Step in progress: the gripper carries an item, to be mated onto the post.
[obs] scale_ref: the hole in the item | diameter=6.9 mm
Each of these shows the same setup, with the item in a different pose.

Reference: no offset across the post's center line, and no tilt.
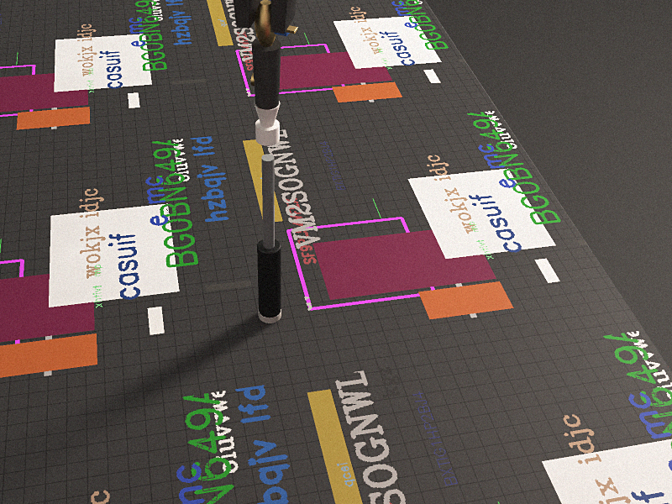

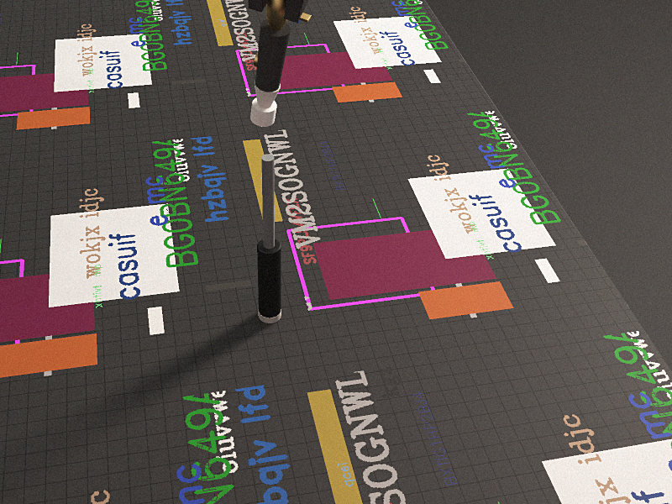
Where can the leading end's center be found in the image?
(262, 119)

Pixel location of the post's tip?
(267, 157)

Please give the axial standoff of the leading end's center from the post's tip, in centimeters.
2.58

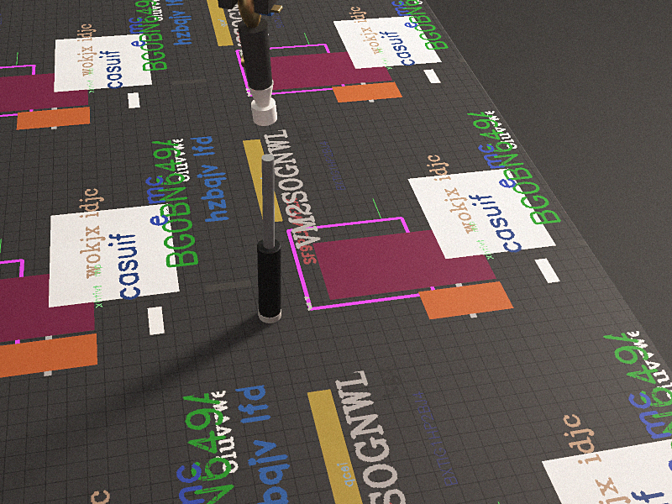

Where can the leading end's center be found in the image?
(265, 118)

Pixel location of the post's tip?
(267, 157)

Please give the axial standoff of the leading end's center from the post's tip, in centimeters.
2.35

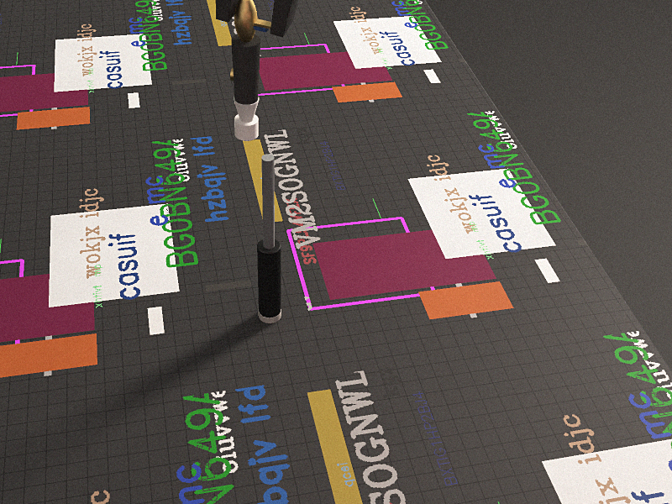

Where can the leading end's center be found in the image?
(246, 134)

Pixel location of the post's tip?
(267, 157)

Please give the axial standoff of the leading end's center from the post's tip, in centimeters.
1.18

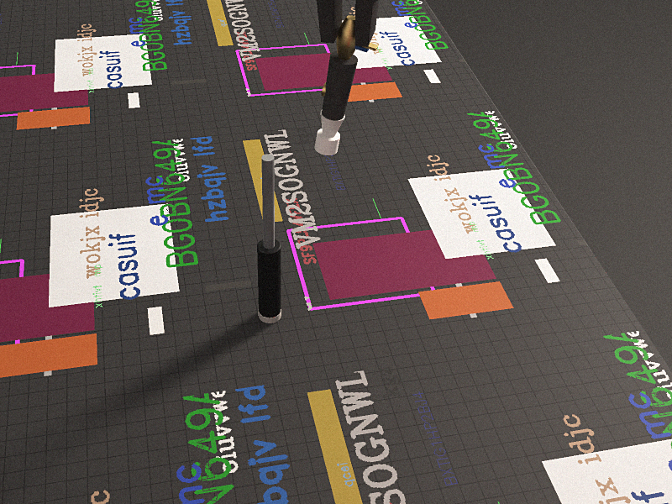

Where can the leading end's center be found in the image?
(325, 149)

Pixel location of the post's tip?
(267, 157)

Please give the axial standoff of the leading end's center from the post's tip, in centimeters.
0.10

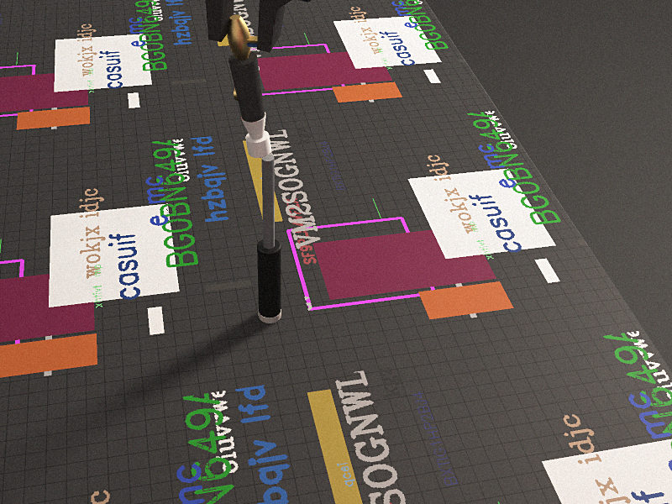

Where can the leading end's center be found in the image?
(260, 151)

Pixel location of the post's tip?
(267, 157)

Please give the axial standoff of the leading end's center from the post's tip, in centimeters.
0.29

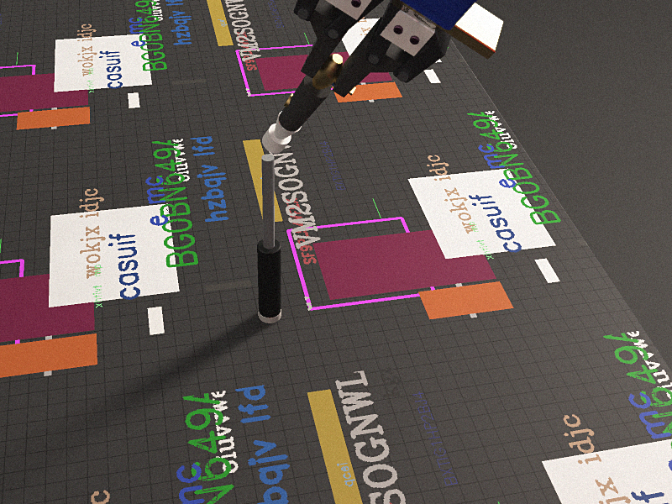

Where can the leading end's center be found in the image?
(272, 143)

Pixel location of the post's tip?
(267, 157)

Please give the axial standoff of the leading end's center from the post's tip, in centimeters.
1.06
